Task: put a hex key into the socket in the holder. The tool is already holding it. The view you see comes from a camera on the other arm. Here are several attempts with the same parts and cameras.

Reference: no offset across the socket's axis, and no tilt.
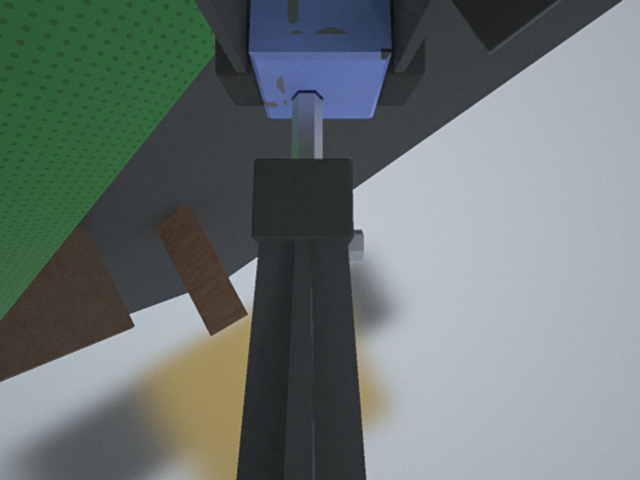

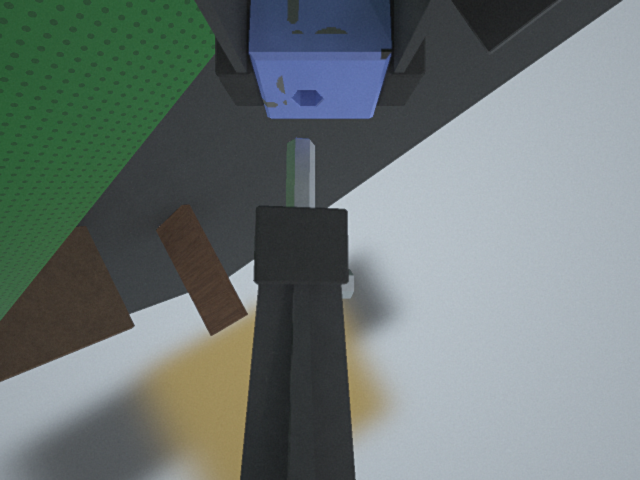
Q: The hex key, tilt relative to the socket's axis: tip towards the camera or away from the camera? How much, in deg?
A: 0°
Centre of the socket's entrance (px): (307, 99)

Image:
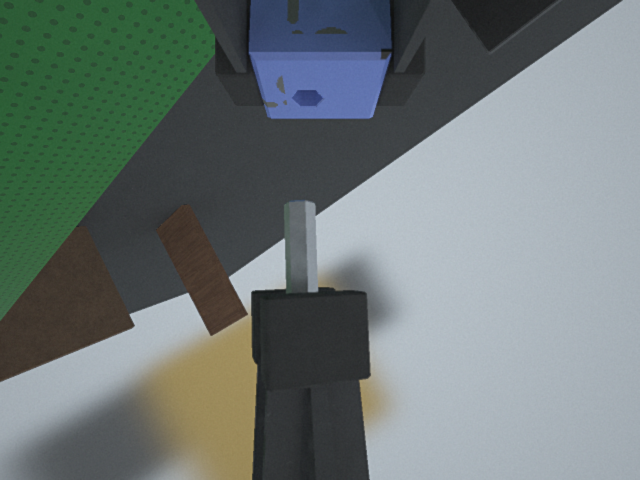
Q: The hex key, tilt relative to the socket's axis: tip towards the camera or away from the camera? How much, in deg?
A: Towards, 4°
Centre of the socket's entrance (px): (307, 99)

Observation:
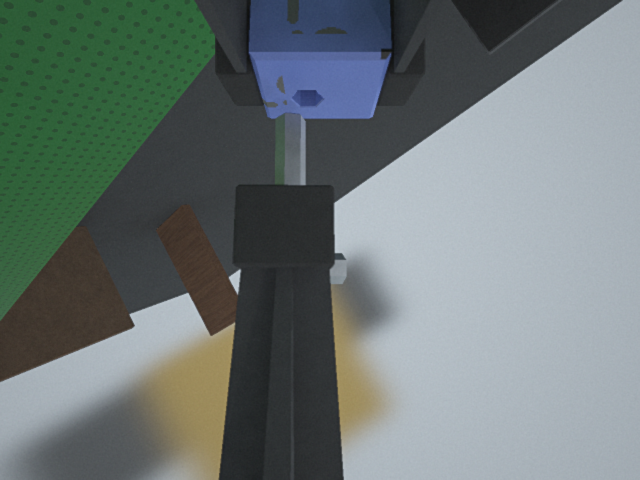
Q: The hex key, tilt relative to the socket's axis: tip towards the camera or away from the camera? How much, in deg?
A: Towards, 4°
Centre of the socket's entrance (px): (307, 99)

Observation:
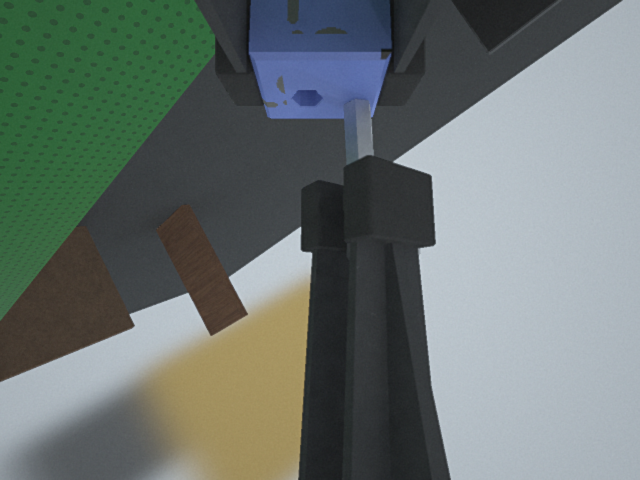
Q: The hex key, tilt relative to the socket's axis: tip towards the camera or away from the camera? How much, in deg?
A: Towards, 2°
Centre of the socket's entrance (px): (307, 99)

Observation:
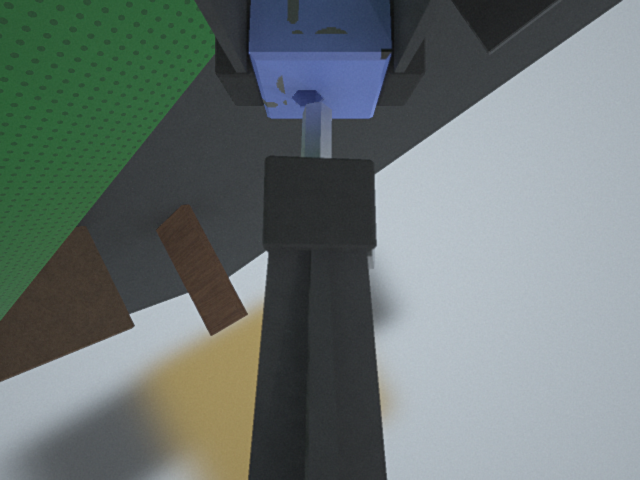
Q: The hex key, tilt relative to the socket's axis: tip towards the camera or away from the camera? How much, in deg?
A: Away, 7°
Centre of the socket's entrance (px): (307, 99)

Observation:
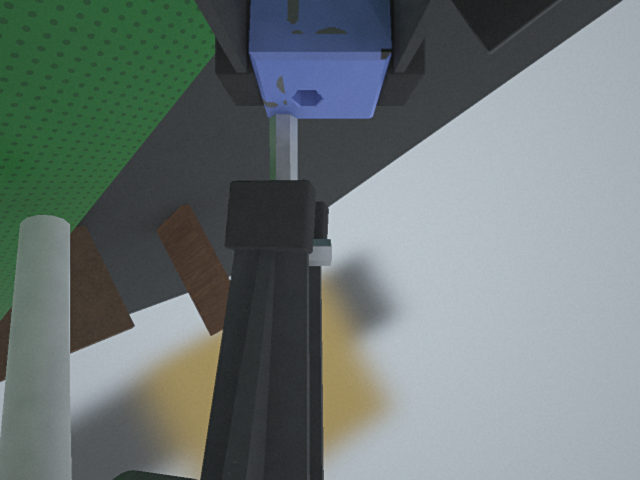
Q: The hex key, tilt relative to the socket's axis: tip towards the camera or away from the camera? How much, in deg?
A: Towards, 11°
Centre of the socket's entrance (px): (307, 99)

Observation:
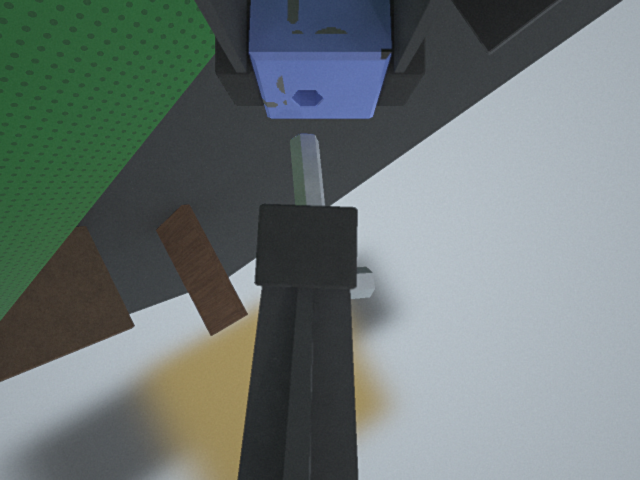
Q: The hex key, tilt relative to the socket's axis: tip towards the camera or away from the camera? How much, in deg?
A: Away, 1°
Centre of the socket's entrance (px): (307, 99)
